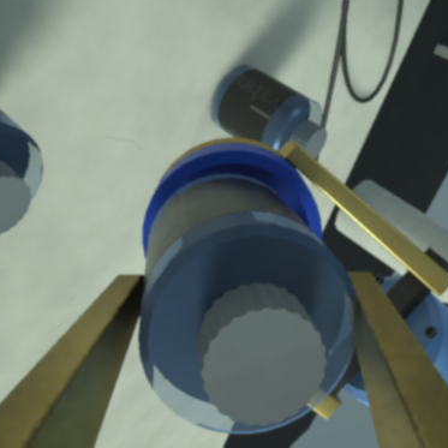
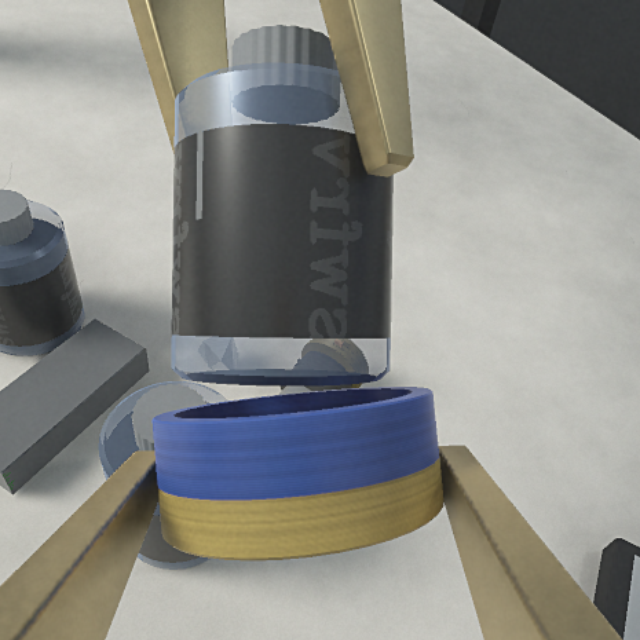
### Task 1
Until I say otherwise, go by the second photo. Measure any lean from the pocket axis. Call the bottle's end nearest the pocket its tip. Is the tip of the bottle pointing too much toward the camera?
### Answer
No
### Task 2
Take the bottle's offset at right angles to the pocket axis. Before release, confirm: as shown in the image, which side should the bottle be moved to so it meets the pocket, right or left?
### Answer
Right
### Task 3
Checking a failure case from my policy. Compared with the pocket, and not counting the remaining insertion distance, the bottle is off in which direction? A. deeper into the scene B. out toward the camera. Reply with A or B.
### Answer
A
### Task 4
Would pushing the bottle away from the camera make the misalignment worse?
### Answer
Yes
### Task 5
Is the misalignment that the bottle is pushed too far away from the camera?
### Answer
Yes
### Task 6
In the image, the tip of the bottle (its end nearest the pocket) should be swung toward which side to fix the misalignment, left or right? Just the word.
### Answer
right
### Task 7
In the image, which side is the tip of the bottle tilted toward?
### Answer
Left
